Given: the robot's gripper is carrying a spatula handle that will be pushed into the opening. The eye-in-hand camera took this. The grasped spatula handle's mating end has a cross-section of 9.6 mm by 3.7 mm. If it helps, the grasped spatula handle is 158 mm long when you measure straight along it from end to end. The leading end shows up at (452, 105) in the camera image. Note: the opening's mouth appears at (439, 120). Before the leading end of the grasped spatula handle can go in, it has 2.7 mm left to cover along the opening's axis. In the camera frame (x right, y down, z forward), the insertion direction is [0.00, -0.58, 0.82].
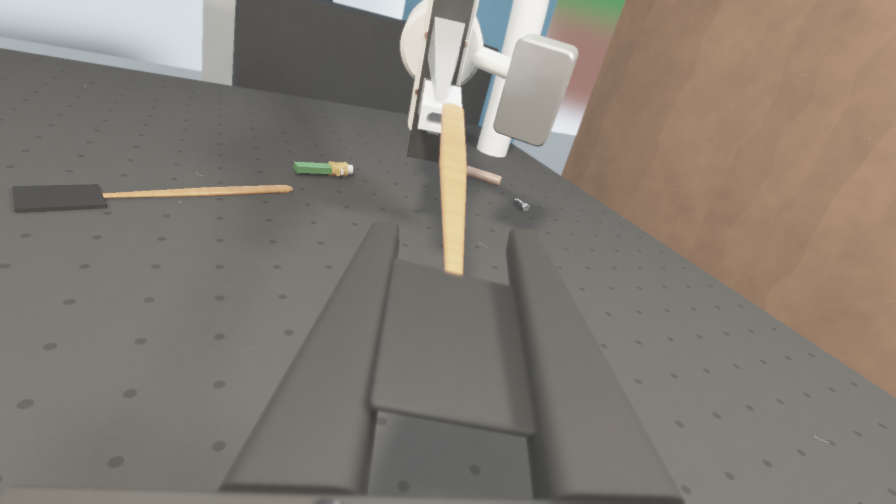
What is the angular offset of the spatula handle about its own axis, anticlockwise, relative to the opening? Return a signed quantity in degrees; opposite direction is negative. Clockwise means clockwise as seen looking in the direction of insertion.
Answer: -5
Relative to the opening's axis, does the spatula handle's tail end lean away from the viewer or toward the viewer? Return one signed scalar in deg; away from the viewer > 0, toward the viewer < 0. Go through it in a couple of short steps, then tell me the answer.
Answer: Leading end at (452, 105)
50 mm back along its center line: (452, 154)
If it were straight, that would be at (453, 152)
The difference has a component of 1.4 px away from the viewer
At about 2.57 px/mm, that's 1.4 / 2.57 = 0.5 mm
Its tail end leans asin(0.5 / 50) = 1° that way, so its leading end points toward the viewer
Final answer: +1
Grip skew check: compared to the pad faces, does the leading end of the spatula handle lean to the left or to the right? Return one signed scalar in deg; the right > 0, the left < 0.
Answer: 0
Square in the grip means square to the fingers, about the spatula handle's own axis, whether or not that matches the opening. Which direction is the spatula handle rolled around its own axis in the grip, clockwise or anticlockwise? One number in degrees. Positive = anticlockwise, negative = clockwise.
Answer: -14
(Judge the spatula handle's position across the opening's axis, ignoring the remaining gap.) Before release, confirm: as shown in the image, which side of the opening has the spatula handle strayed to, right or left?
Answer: Right
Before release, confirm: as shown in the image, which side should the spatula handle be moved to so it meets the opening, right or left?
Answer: Left
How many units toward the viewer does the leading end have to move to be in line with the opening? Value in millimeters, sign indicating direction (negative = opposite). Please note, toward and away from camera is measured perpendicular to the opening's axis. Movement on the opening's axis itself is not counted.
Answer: -7.9
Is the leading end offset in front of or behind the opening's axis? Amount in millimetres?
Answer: 7.9 mm in front
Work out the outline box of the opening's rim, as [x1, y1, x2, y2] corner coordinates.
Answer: [426, 112, 452, 128]
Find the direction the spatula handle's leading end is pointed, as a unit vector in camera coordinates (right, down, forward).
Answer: [0.00, -0.59, 0.81]
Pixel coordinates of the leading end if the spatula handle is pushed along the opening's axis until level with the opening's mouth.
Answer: (452, 103)
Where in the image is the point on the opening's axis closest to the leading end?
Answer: (439, 122)
